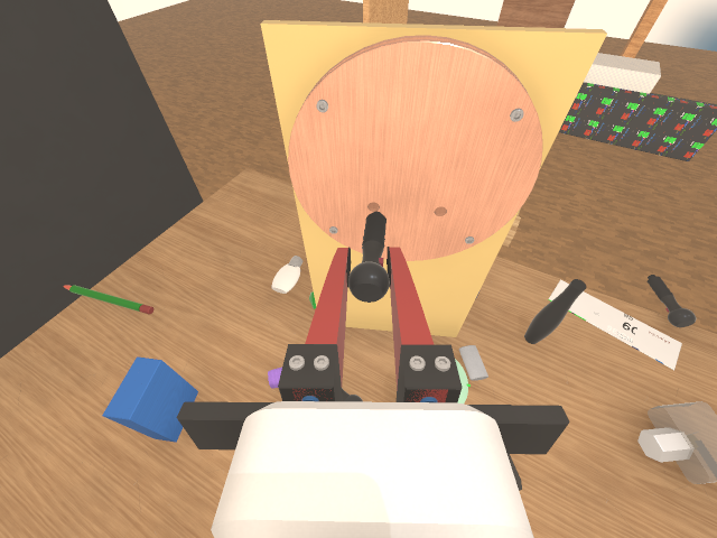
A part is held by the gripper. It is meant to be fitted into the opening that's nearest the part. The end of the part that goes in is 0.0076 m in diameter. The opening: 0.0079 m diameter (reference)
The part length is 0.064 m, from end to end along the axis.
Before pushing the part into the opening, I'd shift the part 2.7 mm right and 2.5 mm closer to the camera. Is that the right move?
Not yet. That move goes the wrong way. Swing the part's rear end 4° farther from the camera, pivoting on its tip. Shift the part 2.7 mm left and 2.5 mm closer to the camera. Then slide it straight in.
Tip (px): [376, 215]
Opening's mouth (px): [373, 207]
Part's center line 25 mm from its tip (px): [373, 242]
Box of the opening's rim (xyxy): [367, 202, 379, 211]
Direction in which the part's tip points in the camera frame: [0.11, -0.73, 0.68]
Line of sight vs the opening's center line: 40°
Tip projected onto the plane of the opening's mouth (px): [377, 210]
